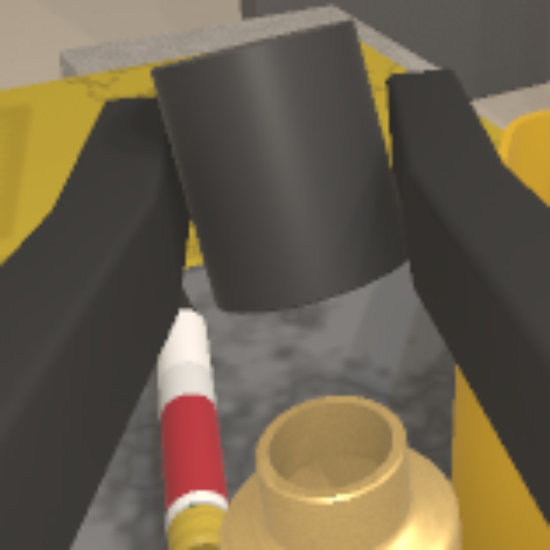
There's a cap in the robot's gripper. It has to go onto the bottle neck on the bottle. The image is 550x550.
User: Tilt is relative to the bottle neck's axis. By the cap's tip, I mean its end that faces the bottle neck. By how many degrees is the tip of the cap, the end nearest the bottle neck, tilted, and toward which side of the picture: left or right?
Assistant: 8° to the right

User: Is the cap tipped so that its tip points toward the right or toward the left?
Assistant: Its tip points toward the right.

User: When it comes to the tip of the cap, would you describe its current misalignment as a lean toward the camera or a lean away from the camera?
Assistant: Toward

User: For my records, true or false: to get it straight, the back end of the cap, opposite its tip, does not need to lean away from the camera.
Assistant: True

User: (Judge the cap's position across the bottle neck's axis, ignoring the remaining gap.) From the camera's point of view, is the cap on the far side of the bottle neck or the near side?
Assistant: The far side

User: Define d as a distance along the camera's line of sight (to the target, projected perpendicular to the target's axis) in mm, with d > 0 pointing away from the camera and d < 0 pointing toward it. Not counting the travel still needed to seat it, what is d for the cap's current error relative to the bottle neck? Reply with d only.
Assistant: 6.4

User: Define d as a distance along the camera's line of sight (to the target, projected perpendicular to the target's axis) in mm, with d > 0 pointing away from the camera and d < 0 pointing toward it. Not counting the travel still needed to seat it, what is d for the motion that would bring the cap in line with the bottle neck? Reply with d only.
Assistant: -6.4
